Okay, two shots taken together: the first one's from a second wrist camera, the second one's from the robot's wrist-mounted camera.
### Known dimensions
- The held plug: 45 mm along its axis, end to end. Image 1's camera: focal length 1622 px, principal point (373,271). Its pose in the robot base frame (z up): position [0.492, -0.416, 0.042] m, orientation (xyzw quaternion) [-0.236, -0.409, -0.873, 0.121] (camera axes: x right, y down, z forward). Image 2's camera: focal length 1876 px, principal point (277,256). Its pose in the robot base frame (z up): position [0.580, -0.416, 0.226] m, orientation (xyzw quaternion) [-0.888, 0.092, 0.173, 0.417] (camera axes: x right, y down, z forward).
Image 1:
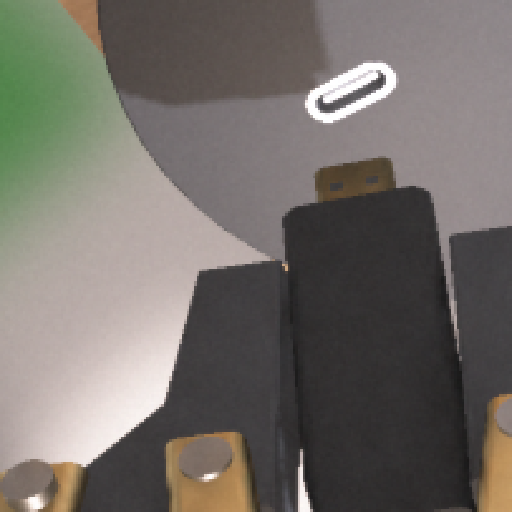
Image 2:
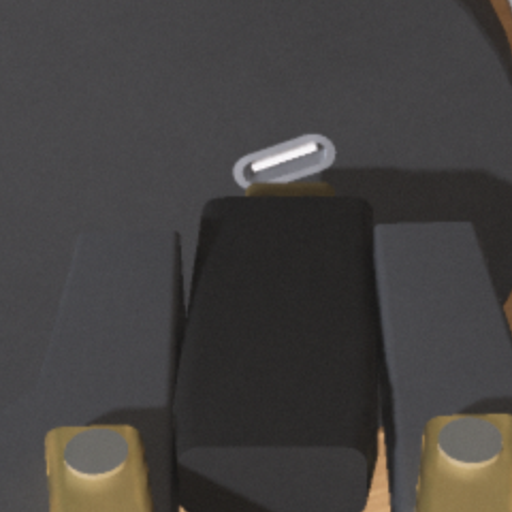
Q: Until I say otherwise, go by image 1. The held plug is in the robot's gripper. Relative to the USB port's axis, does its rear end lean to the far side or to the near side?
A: far side
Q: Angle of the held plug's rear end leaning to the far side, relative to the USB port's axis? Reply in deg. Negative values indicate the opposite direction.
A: 9.5
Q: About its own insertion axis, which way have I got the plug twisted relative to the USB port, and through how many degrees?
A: Clockwise, through 21.2 degrees.
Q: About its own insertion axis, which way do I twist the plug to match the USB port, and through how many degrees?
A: Counterclockwise, through 21.2 degrees.
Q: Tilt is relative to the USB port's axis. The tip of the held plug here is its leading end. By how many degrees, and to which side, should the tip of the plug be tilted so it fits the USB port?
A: 4.3° to the right
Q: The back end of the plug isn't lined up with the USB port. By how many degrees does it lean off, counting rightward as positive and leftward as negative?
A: +4.3°
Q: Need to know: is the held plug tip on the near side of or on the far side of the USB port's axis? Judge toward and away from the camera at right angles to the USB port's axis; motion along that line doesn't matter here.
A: far side
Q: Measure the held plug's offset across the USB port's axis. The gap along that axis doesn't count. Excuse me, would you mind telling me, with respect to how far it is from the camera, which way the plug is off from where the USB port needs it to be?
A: Too far from the camera
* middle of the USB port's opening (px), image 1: (350,92)
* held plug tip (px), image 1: (353,168)
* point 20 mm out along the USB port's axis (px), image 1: (352,204)
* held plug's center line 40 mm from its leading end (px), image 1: (392,489)
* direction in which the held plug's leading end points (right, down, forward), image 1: [-0.09, -0.75, 0.65]
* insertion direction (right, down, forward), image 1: [-0.02, -0.64, 0.77]
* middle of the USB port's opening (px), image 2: (284,162)
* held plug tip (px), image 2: (290,193)
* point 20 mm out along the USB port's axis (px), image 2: (289,296)
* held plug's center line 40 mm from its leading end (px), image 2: (275,443)
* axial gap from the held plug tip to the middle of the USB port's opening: 9 mm
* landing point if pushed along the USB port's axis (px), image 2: (287,133)
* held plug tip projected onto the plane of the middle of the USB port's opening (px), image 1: (352,118)
